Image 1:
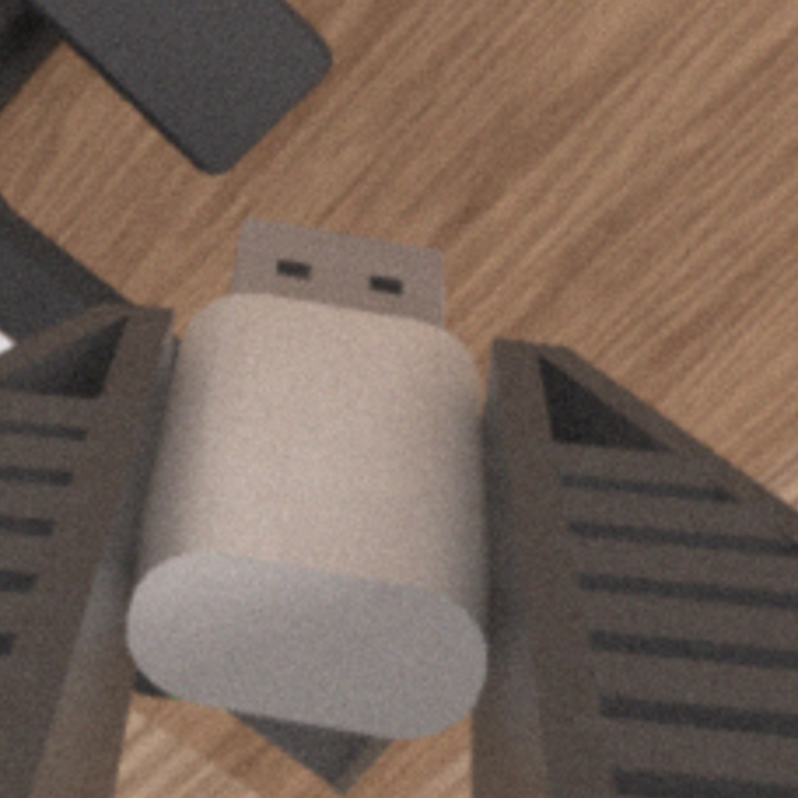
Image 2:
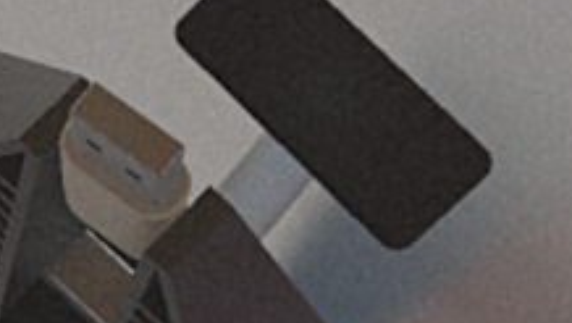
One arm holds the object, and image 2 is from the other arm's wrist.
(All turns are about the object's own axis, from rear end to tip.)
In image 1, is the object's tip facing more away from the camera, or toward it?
Away

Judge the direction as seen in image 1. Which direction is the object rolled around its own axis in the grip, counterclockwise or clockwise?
Clockwise

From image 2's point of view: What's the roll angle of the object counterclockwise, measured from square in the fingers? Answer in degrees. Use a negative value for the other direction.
5

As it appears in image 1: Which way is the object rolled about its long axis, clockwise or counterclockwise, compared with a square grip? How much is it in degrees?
Clockwise, 5 degrees
